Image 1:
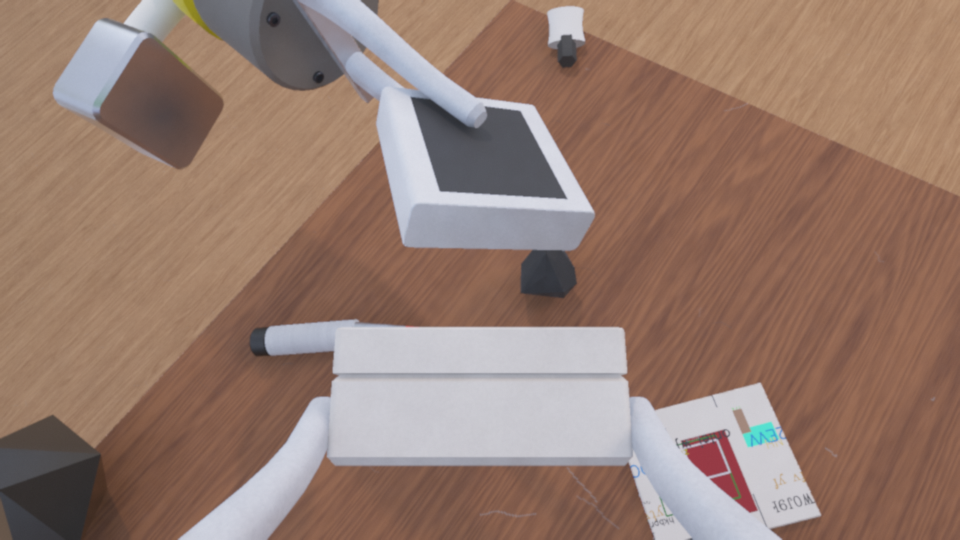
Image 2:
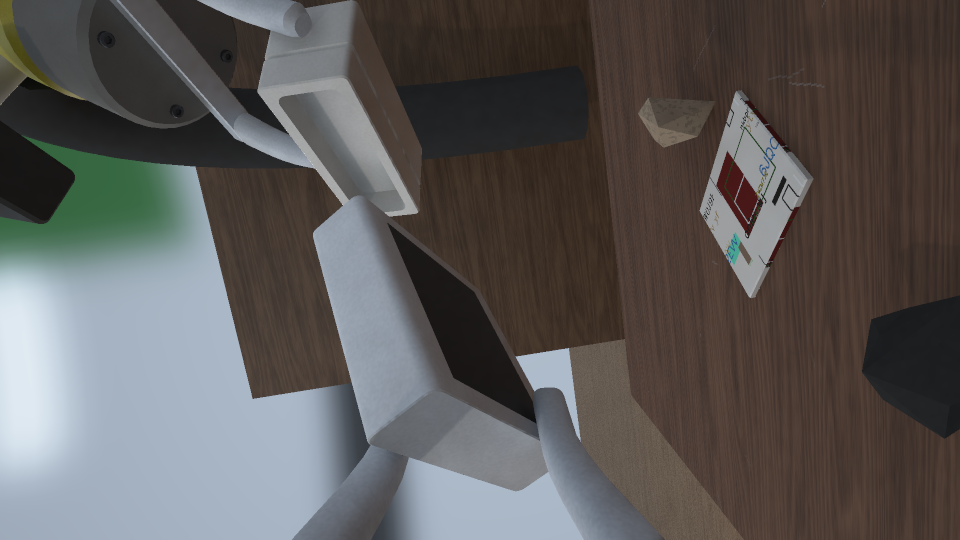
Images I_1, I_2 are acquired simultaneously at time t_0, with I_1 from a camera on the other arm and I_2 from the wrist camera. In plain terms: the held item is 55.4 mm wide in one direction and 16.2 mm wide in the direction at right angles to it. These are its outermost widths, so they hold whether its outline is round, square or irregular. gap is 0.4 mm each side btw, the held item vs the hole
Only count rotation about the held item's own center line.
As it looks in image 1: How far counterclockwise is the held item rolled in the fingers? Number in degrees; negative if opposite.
-34
